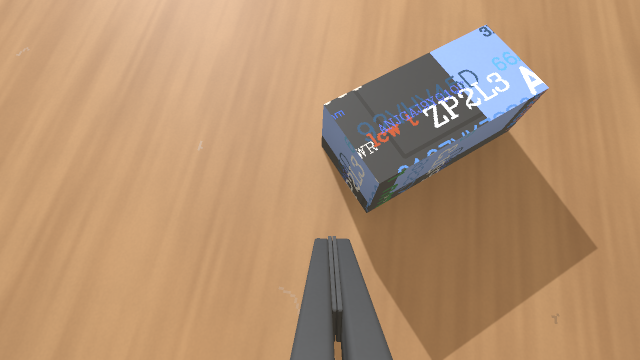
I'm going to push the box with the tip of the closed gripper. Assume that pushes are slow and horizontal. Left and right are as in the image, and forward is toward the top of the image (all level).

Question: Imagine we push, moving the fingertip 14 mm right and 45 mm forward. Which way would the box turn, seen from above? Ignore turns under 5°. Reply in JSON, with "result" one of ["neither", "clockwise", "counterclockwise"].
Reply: {"result": "clockwise"}
